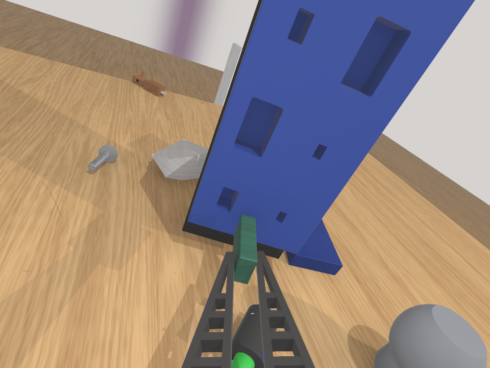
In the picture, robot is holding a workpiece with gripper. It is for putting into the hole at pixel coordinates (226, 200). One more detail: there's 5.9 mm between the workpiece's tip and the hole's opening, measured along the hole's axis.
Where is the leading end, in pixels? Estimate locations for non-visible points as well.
(244, 226)
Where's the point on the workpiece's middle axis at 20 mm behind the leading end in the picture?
(244, 249)
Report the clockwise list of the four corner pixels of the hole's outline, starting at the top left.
(223, 186), (239, 191), (230, 212), (215, 208)
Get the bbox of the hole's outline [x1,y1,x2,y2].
[215, 186, 239, 212]
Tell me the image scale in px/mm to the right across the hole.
1.8
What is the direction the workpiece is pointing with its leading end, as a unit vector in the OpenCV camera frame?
[0.03, -0.44, 0.90]
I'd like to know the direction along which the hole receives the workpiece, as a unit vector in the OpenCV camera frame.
[0.04, -0.53, 0.85]
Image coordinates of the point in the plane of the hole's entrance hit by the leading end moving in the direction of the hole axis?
(244, 219)
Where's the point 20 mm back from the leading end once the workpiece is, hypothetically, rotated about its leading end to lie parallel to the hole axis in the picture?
(243, 252)
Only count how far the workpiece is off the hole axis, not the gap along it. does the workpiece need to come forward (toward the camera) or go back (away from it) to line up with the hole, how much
forward, 13.2 mm
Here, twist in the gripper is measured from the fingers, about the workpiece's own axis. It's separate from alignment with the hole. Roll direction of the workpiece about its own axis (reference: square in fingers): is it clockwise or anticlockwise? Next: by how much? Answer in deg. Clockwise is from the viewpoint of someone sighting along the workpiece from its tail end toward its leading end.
Clockwise, 18 degrees
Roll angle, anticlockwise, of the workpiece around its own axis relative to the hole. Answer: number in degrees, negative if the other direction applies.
4
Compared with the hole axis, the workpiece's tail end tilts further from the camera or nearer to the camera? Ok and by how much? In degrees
Nearer, 6 degrees
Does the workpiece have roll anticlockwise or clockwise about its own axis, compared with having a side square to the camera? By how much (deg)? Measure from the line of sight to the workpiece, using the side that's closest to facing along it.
Clockwise, 17 degrees
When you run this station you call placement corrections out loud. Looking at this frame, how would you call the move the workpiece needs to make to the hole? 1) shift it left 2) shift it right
1
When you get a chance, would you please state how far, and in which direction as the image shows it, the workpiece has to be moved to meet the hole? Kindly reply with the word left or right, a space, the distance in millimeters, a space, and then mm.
left 11.1 mm
